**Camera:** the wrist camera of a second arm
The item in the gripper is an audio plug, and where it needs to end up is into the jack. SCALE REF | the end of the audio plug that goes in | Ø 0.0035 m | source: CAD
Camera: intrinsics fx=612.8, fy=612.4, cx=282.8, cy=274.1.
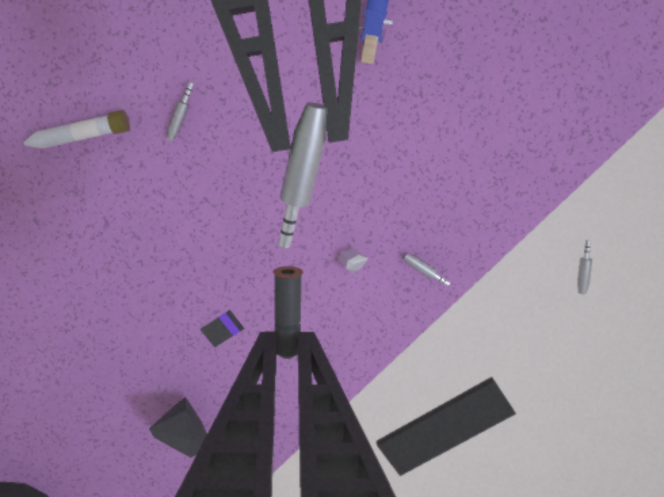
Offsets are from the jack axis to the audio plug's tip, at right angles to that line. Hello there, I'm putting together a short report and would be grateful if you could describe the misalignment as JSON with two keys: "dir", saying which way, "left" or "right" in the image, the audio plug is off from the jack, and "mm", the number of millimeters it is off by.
{"dir": "left", "mm": 1.2}
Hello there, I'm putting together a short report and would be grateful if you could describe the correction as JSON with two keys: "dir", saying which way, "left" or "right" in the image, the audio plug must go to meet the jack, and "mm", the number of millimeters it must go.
{"dir": "right", "mm": 1.2}
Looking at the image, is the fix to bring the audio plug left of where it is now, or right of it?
The fix is to bring it right.
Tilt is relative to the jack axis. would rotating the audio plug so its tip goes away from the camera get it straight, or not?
no
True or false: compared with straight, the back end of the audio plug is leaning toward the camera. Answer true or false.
true
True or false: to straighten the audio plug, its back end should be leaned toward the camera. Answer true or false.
false
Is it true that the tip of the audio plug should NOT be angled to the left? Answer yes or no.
yes
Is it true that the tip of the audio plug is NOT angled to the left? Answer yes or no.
no
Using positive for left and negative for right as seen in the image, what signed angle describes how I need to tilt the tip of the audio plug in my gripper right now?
-12°
